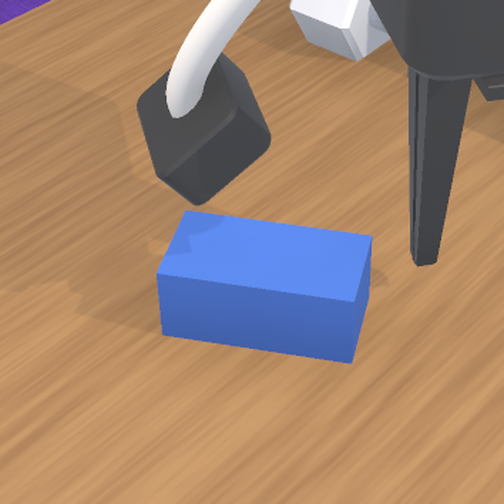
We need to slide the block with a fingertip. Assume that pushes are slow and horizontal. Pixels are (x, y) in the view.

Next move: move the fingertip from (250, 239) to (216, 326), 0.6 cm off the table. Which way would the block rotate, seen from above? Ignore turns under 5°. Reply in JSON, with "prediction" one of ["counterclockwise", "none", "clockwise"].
{"prediction": "counterclockwise"}
